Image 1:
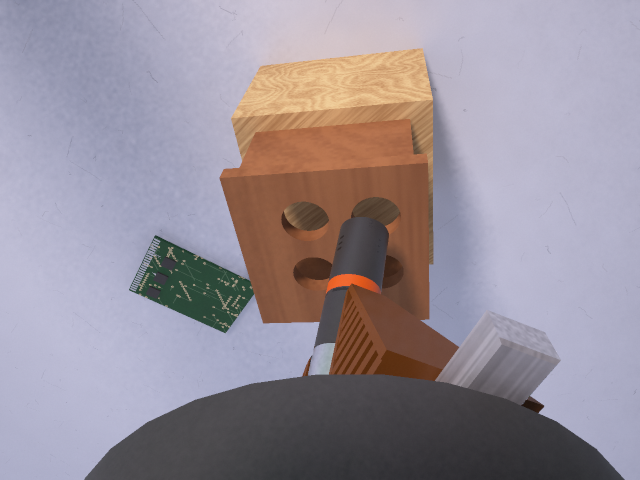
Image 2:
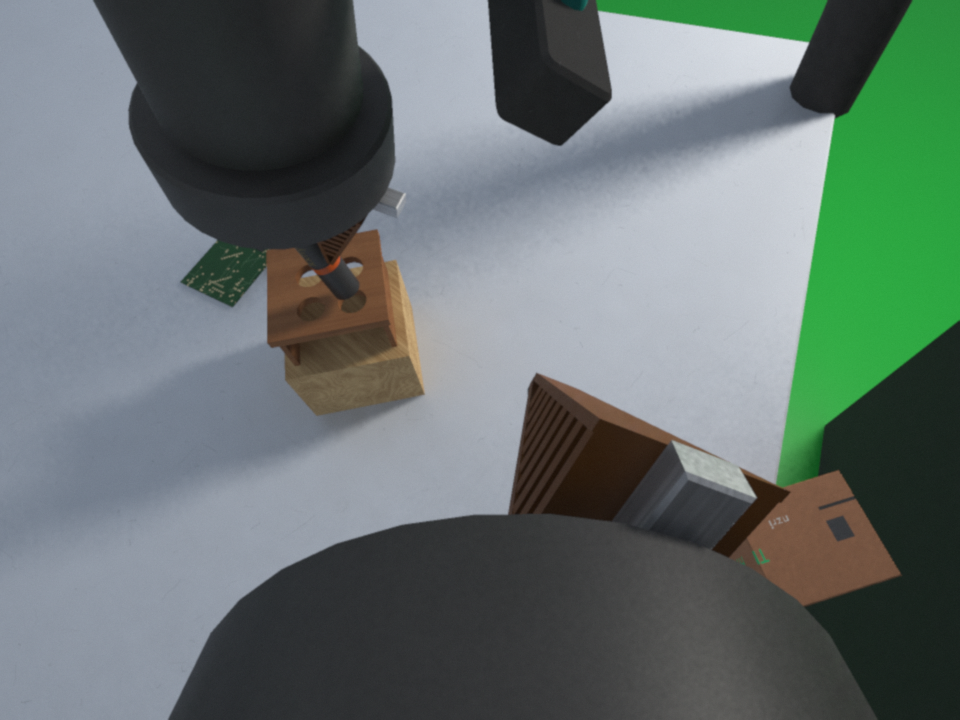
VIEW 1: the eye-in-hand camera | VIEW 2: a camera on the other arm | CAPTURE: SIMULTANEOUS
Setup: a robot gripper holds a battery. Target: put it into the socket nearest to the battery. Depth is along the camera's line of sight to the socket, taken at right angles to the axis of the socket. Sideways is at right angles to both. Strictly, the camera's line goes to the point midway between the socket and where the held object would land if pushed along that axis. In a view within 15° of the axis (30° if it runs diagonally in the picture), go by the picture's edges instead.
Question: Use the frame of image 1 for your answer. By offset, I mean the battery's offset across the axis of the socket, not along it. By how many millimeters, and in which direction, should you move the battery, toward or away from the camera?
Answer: 0.9 mm toward the camera

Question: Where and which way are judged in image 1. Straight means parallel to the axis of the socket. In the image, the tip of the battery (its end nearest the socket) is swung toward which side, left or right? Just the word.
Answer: right

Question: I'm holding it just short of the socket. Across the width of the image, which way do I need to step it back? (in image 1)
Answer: To the right.

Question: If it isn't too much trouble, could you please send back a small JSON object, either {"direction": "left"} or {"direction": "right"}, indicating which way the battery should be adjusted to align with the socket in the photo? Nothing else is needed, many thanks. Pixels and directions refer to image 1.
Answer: {"direction": "right"}

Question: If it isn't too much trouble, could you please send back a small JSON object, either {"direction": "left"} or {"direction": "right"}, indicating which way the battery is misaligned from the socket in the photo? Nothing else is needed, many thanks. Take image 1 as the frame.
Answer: {"direction": "left"}

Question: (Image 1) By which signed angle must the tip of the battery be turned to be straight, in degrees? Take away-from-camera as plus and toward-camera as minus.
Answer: +13°
